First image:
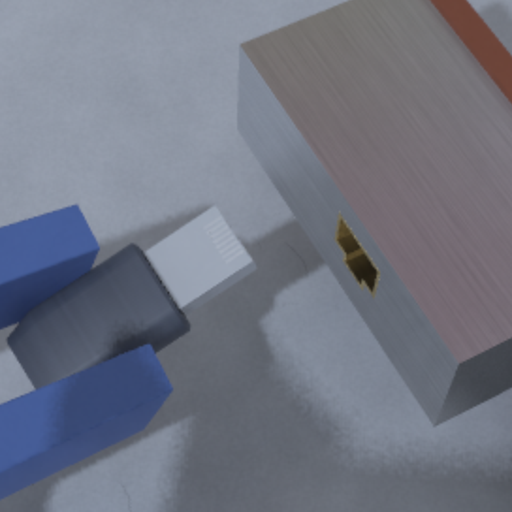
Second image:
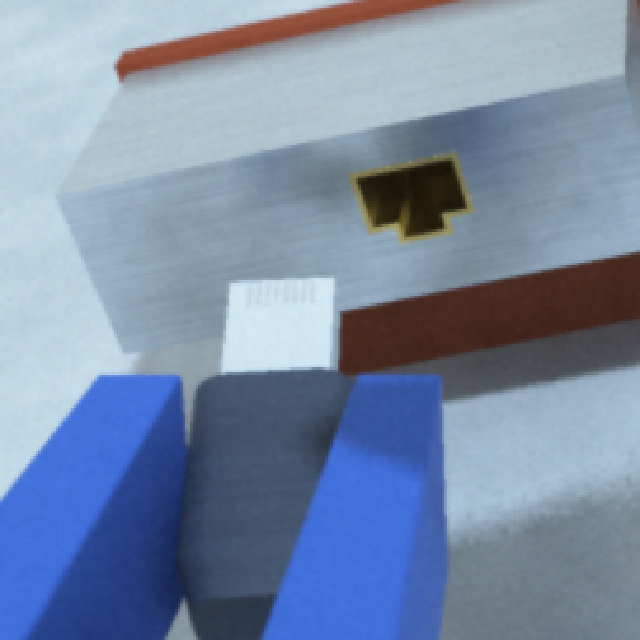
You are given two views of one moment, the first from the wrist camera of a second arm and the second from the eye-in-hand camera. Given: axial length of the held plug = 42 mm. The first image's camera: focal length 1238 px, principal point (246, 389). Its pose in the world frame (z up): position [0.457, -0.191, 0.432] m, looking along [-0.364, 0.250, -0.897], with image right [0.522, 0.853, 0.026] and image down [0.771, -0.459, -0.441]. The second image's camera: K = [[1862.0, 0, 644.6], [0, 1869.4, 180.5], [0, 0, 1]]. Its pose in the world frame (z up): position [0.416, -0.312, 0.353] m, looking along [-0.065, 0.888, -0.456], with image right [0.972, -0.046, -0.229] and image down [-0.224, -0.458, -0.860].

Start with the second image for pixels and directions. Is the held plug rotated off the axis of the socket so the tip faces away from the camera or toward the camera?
toward

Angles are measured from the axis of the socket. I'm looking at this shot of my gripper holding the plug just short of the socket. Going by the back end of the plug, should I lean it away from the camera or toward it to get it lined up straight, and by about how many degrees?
Toward the camera, 14°

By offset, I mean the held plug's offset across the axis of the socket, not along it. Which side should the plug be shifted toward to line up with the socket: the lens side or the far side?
the lens side

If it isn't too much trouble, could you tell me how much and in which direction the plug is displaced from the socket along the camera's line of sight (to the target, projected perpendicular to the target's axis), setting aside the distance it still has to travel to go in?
9 mm away from the camera

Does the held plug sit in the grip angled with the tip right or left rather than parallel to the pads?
left

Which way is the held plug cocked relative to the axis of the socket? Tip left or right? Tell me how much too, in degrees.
left, 10°

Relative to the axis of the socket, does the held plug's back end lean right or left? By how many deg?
right, 10°

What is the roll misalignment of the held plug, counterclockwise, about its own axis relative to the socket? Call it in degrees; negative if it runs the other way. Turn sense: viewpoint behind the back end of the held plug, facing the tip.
-13

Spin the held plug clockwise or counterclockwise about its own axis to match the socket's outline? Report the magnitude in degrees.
counterclockwise, 13°
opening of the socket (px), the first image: (356, 255)
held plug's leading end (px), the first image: (237, 236)
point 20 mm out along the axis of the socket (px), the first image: (252, 303)
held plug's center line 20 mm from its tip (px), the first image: (139, 301)
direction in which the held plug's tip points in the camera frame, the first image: [0.84, -0.55, -0.04]
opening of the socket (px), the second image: (412, 193)
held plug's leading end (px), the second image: (286, 298)
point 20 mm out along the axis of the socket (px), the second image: (391, 279)
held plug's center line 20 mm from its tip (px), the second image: (276, 438)
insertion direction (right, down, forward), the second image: [0.00, -0.47, 0.88]
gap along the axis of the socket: 15 mm
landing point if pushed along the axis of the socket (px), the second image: (308, 231)
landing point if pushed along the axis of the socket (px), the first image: (314, 202)
